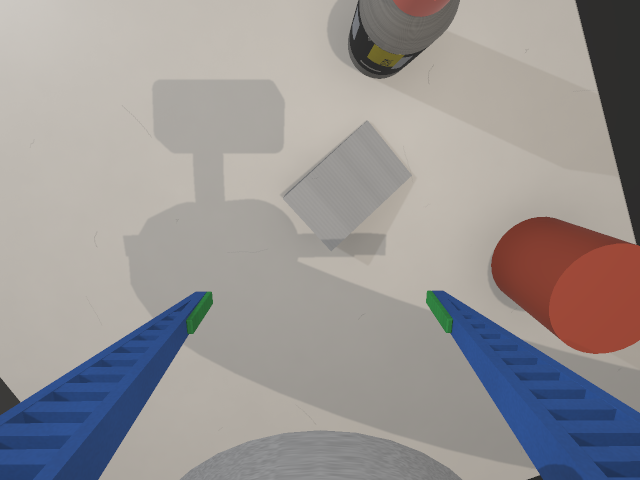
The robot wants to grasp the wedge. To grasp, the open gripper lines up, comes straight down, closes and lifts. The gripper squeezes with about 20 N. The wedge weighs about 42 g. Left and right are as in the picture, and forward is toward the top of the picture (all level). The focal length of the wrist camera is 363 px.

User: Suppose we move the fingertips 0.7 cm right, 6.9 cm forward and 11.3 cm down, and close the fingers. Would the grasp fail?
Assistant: Yes
